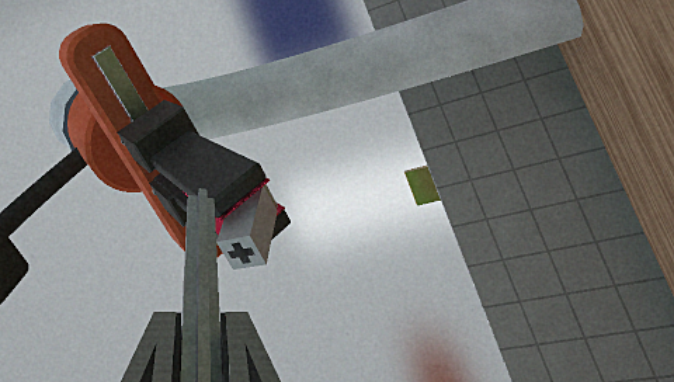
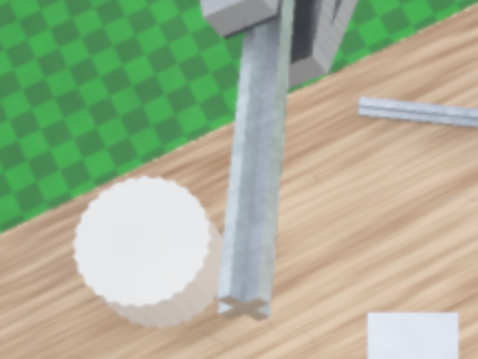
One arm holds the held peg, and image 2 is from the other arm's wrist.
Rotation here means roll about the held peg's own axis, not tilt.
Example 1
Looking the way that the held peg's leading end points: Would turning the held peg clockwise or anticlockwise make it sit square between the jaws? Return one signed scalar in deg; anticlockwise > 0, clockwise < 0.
+9

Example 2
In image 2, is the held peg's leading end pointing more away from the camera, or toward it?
Toward

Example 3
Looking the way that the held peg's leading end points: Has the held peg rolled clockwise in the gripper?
Yes
